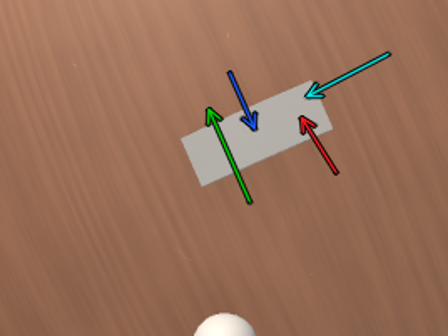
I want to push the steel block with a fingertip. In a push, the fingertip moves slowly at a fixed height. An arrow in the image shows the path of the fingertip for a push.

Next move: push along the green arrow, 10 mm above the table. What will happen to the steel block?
It slides, and turns clockwise by about 55° (seen from above).
